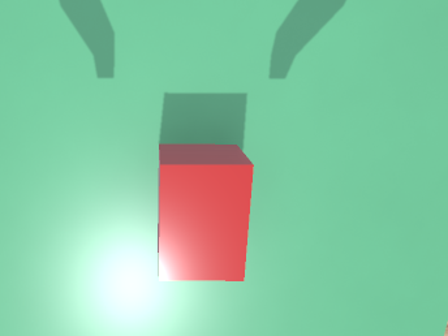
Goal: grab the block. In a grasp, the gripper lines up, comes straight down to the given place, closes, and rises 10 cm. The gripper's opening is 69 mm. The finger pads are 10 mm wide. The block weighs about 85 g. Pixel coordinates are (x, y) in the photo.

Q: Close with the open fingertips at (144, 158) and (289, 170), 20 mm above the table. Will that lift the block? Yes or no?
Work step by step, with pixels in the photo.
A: Way in: clear.
The fingers overlap it by 23 mm from their tips.
Width at the pads: 39 mm
Once gripped, the pads press on it head-on.
Weight: about 85 g
Center of mass: (199, 209), 24 mm horizontally from the middle of where it's gripped
The pads can hold that.
Answer: Yes
